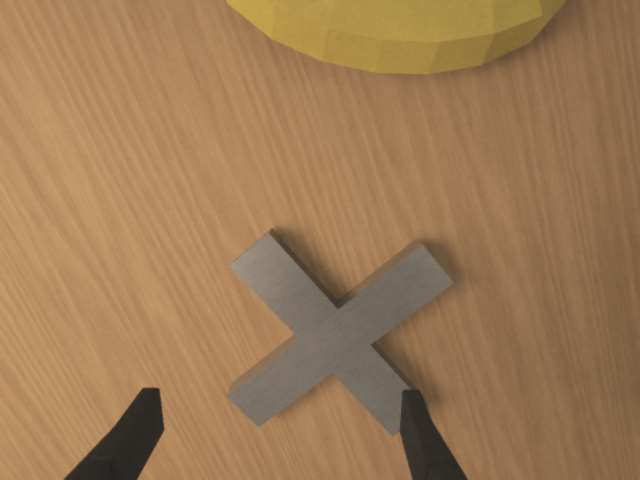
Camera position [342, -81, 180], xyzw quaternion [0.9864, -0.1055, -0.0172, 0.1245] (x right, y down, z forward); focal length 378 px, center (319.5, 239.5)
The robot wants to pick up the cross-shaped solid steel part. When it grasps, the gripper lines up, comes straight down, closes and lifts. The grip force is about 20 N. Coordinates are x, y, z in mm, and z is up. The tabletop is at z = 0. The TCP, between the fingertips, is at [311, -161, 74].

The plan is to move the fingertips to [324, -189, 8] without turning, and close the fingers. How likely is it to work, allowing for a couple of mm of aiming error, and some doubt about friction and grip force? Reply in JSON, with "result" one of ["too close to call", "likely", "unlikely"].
{"result": "too close to call"}
